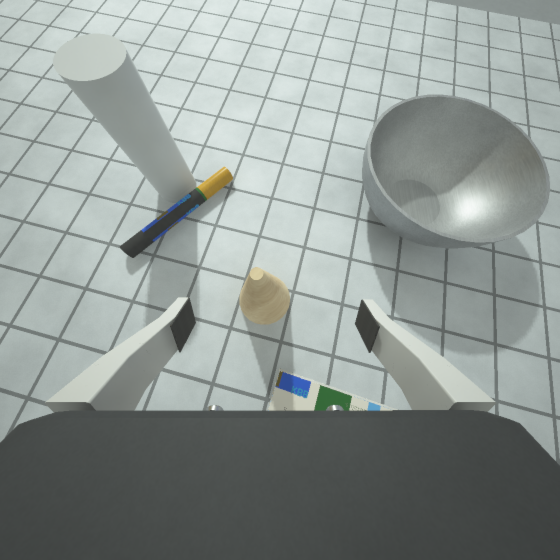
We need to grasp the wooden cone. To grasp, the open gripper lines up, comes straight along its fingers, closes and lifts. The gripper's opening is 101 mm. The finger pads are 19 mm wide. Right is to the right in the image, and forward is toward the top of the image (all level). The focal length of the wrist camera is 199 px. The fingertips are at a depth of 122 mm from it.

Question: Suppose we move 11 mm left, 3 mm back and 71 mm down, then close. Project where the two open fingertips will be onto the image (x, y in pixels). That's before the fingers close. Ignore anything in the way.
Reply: (210, 321) and (316, 322)

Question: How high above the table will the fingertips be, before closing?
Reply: 9 mm

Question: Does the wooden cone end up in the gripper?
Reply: No.

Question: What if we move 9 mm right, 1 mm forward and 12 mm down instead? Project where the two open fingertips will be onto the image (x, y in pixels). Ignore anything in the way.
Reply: (213, 311) and (363, 312)

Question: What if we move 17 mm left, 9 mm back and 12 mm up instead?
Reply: (151, 325) and (337, 326)
